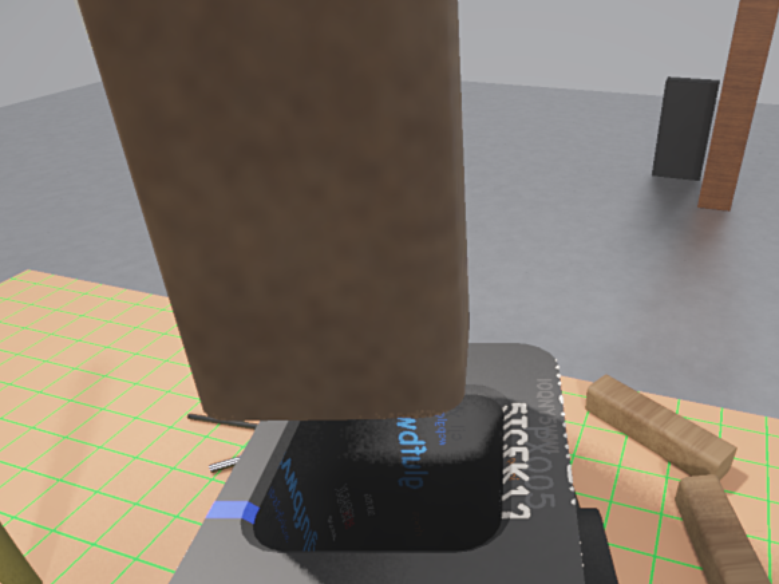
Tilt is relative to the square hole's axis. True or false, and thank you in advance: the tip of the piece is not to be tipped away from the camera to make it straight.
False

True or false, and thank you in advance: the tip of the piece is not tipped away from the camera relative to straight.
True

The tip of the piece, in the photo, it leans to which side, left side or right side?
left

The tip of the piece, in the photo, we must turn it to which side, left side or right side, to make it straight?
right

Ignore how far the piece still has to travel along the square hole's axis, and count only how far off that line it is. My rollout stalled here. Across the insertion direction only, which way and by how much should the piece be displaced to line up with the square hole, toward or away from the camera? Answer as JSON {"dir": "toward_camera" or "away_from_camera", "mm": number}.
{"dir": "toward_camera", "mm": 5.2}

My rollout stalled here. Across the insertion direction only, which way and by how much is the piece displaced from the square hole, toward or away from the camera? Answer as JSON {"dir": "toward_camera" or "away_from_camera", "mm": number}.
{"dir": "away_from_camera", "mm": 5.2}

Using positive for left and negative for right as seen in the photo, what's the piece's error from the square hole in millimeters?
+2.4 mm

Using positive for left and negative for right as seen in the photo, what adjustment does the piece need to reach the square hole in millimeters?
-2.4 mm

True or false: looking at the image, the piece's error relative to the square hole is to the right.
False

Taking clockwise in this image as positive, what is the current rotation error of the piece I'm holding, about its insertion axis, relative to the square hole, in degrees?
-2°

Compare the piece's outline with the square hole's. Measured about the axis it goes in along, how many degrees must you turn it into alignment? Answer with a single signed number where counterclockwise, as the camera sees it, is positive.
-2 degrees

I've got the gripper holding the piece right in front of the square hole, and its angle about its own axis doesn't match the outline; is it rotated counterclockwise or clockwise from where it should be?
It's rotated 2° counterclockwise from where it should be.
